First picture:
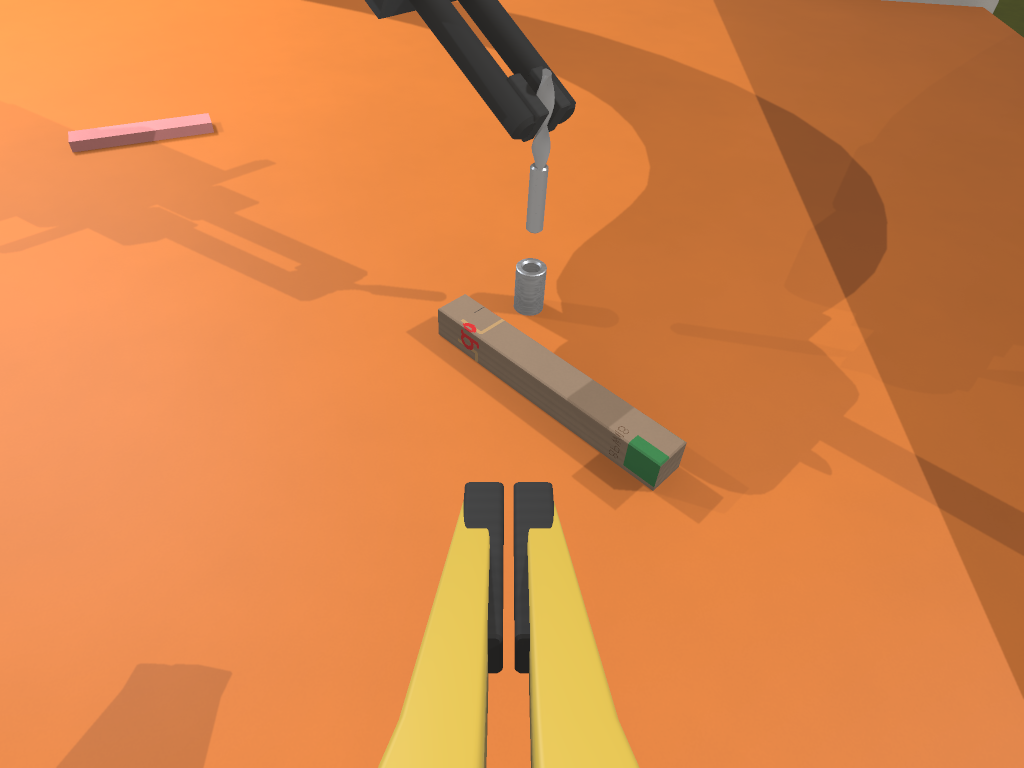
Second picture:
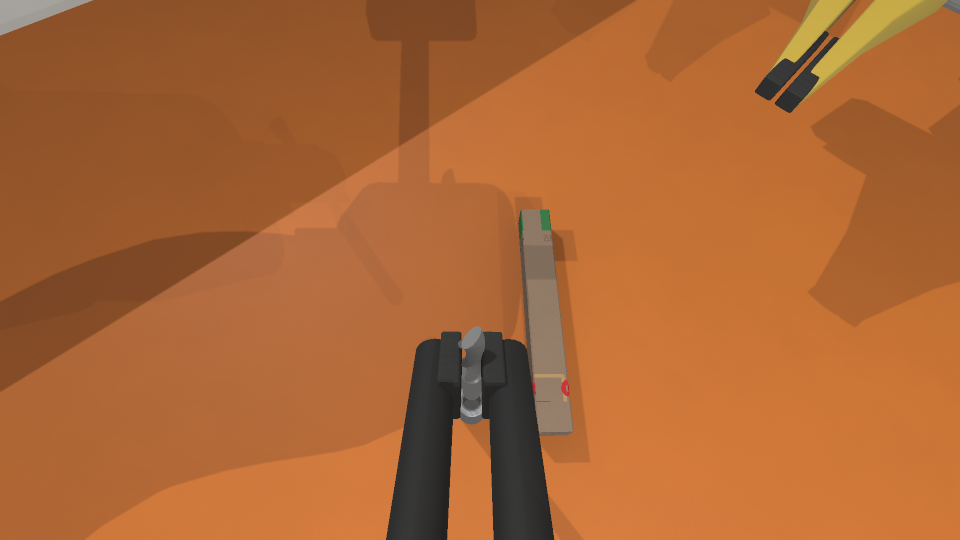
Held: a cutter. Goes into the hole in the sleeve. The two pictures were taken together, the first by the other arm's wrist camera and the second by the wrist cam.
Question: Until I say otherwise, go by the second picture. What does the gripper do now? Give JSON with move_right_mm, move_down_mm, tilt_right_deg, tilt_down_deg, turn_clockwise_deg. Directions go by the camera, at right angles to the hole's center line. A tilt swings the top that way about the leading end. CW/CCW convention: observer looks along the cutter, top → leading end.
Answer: {"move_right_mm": 0.0, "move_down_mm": 0.0, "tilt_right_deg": 0, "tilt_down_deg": 0, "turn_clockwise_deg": 0}
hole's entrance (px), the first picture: (531, 266)
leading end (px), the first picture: (534, 229)
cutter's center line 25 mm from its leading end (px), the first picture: (538, 176)
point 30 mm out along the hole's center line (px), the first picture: (536, 207)
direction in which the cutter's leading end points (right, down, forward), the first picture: [-0.04, 0.72, 0.69]
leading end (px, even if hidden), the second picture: (471, 390)
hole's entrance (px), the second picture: (471, 400)
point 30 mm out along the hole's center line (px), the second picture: (471, 384)
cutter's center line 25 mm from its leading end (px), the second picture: (471, 375)
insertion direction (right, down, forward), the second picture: [-0.02, 0.46, 0.89]
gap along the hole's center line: 19 mm
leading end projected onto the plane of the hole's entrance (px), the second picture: (471, 400)
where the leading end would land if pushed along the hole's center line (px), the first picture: (531, 266)
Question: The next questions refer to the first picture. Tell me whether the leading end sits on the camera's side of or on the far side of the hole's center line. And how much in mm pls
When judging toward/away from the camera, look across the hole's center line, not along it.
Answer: 0 mm
